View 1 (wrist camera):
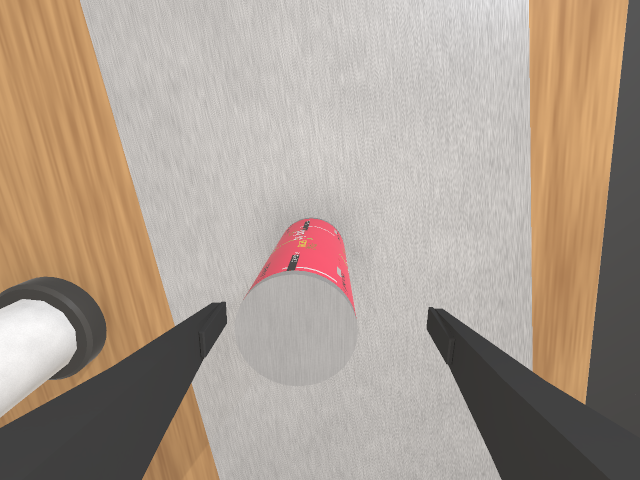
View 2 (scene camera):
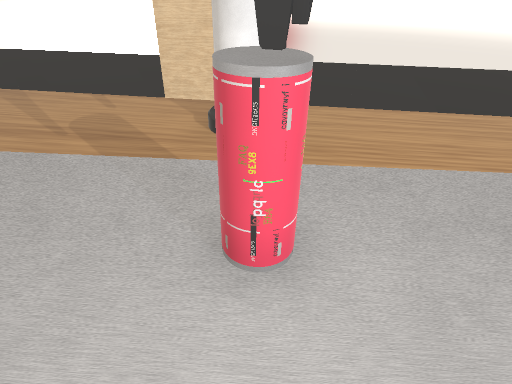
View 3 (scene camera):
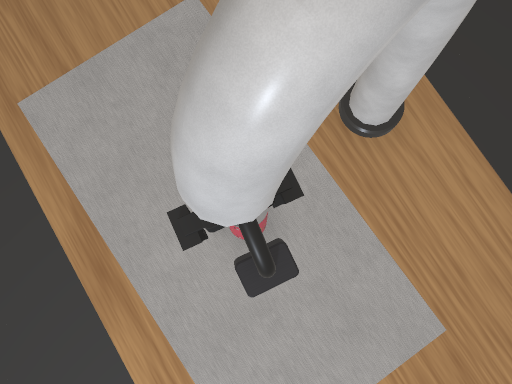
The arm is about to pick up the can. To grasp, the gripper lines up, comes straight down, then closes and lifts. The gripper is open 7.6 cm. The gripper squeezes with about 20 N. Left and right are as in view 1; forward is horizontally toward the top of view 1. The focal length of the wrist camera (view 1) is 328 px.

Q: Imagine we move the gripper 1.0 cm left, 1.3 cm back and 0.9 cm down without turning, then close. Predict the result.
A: The fingers miss it, and close on air.

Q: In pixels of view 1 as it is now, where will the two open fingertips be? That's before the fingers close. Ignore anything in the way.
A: [212, 331] and [394, 336]

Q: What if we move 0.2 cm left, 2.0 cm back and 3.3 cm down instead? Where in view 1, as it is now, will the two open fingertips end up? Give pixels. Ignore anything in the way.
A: [246, 318] and [400, 322]

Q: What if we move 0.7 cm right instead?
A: [244, 312] and [445, 317]
